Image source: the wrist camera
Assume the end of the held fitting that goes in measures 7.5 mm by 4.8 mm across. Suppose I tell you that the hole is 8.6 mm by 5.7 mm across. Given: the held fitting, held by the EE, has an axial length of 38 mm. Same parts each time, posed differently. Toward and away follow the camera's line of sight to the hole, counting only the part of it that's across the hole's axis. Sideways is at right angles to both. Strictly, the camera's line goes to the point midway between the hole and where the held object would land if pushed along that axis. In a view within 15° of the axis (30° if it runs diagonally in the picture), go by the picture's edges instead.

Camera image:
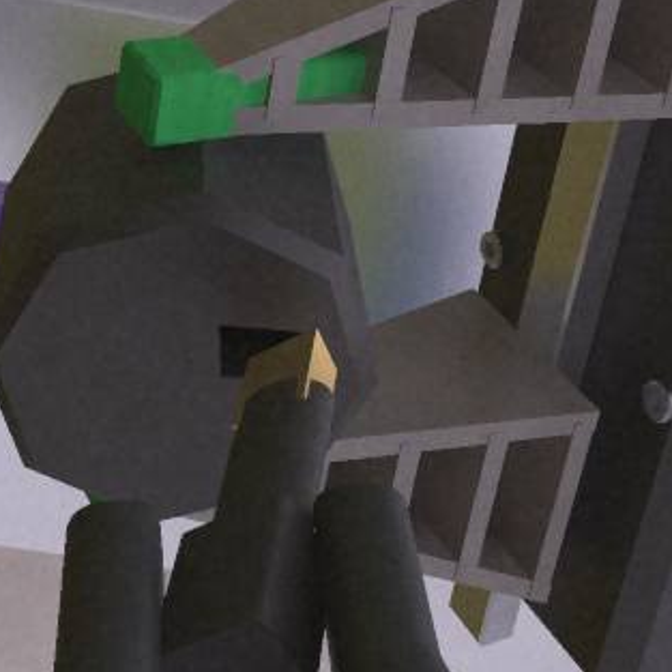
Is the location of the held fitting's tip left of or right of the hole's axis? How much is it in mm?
right, 3.3 mm
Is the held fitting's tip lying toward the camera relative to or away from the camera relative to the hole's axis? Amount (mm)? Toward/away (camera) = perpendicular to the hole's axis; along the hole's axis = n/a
toward, 1.5 mm
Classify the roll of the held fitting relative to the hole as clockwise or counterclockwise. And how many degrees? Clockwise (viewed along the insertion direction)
counterclockwise, 41°
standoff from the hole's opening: 3.4 mm

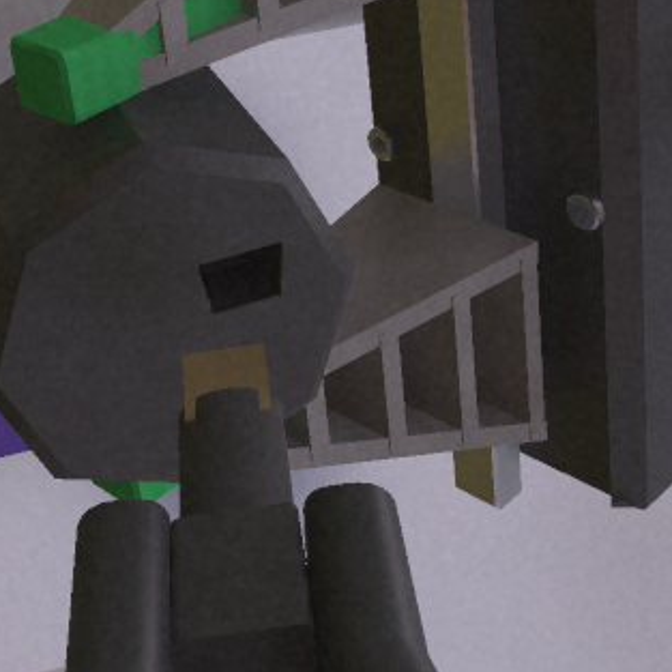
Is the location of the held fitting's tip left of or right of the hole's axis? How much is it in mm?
left, 5.8 mm
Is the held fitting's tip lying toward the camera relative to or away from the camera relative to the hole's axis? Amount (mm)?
away, 2.3 mm
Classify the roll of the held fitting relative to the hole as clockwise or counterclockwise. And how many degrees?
counterclockwise, 1°
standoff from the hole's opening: 7.2 mm

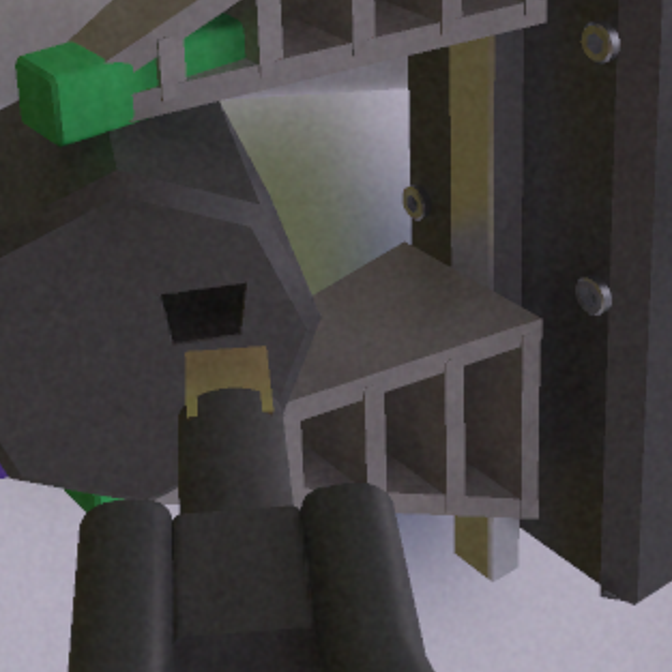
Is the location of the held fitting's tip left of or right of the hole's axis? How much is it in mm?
right, 0.6 mm
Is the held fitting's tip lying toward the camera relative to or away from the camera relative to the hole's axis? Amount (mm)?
toward, 1.3 mm
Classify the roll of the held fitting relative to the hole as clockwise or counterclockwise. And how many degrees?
0°
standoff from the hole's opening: 12.3 mm

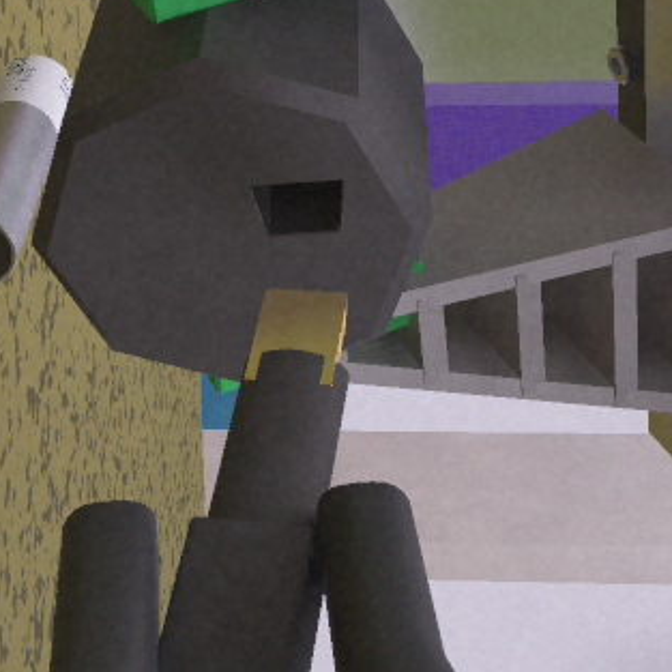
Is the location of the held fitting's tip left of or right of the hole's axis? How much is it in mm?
right, 1.4 mm
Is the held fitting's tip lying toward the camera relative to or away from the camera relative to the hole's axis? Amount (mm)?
away, 4.6 mm
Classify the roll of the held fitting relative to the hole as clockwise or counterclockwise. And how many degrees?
0°
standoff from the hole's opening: 8.6 mm
